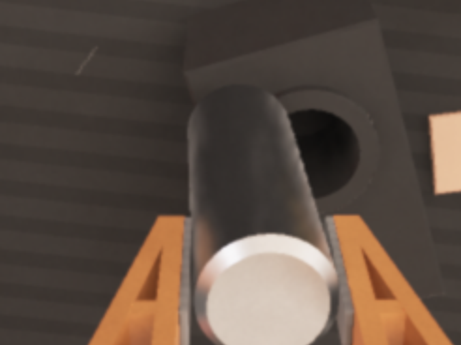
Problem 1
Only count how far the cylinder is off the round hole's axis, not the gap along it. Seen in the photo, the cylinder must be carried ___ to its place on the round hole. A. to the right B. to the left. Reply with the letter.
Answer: A
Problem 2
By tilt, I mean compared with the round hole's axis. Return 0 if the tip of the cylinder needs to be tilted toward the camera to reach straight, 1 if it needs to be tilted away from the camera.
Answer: 0
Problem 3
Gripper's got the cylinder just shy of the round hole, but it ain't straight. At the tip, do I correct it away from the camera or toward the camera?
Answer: Toward
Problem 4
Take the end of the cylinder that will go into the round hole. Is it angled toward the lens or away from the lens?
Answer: Away from the lens
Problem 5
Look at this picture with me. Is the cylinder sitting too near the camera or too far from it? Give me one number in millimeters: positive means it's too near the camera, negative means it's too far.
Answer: +12 mm
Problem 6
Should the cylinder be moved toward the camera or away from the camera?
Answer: away from the camera
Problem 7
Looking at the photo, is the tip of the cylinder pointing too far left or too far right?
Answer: It's pointing too far left.
